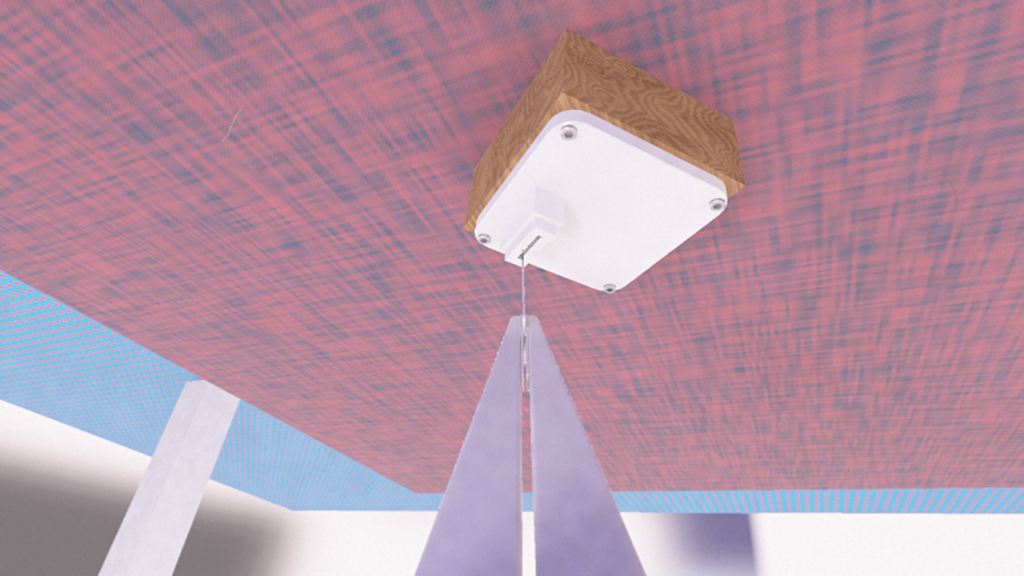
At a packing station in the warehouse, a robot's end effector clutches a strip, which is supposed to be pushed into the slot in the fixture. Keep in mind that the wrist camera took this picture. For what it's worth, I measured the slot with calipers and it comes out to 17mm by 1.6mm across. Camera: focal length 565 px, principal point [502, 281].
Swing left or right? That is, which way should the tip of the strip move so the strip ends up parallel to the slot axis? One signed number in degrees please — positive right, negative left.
+2.9
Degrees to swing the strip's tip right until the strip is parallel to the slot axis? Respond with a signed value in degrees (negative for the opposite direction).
+2.9
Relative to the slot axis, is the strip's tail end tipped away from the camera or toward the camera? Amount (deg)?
toward, 30.1 degrees
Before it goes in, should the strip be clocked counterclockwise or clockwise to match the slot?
clockwise
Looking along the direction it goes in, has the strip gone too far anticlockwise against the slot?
Yes
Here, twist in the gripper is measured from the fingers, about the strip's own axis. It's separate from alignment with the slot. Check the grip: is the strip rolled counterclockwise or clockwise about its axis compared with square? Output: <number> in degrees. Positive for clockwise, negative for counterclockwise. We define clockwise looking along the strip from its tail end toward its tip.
0.0
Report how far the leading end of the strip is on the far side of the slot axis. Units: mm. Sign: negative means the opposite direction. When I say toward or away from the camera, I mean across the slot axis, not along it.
+2
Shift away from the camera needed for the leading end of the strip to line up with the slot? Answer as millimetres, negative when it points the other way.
-2
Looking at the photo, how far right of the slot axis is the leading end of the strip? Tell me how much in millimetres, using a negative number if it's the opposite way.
-1
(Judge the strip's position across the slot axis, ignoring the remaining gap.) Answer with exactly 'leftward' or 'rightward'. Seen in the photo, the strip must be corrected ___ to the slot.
rightward
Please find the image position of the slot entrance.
[528, 248]
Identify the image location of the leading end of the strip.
[523, 269]
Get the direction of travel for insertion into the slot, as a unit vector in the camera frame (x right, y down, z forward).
[0.10, -0.82, 0.56]
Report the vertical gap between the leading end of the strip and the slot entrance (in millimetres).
9 mm
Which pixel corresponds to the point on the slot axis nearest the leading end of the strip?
[527, 266]
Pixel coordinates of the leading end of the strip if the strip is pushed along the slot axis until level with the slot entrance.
[525, 250]
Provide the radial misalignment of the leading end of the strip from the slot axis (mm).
2 mm
